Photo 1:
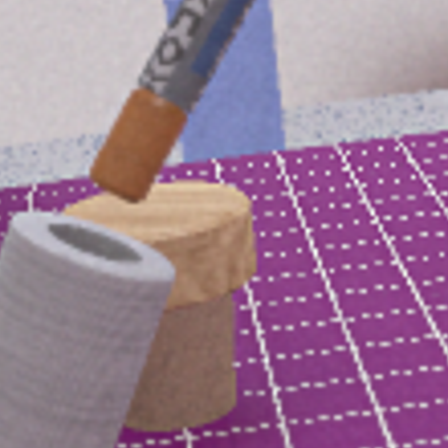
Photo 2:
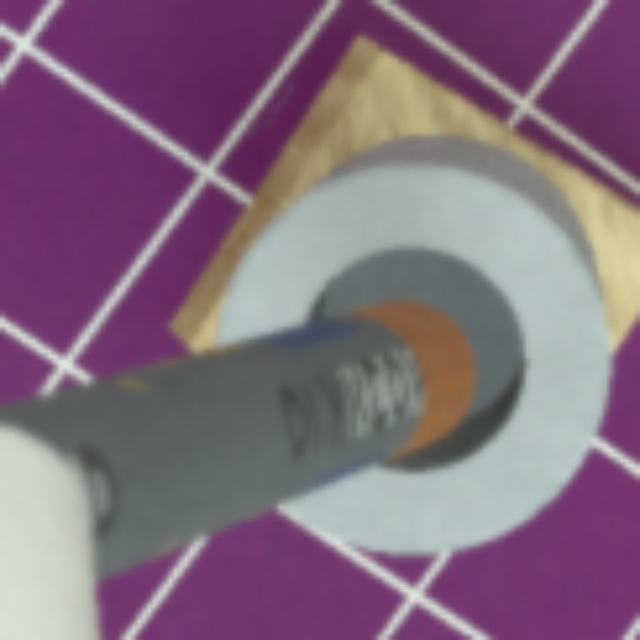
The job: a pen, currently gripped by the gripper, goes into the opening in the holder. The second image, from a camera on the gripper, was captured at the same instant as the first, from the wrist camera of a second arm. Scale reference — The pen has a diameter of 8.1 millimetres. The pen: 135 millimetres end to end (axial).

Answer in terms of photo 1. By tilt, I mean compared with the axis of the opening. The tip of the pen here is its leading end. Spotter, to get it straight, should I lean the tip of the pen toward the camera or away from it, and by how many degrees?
Away from the camera, 7°

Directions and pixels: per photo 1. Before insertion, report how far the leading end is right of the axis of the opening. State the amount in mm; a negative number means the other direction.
0.0

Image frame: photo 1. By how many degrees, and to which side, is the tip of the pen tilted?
9° to the left

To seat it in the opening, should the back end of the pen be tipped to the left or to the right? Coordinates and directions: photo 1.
left
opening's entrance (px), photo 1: [95, 243]
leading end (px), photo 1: [112, 192]
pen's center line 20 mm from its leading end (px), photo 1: [188, 53]
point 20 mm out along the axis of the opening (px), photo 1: [148, 96]
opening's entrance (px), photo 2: [411, 360]
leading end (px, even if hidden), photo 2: [407, 372]
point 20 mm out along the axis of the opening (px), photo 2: [399, 392]
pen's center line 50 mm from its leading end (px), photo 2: [151, 459]
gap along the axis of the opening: 6.9 mm
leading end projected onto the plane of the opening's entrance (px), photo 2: [411, 361]
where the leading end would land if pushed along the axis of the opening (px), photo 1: [94, 243]

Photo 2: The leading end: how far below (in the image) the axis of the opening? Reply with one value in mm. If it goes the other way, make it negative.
0.1

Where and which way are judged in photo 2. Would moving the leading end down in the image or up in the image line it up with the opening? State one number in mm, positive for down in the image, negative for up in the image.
-0.1

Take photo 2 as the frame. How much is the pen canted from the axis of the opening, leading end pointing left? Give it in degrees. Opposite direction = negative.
-11

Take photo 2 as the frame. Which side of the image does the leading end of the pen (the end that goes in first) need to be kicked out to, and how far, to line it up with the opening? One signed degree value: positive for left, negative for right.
11°
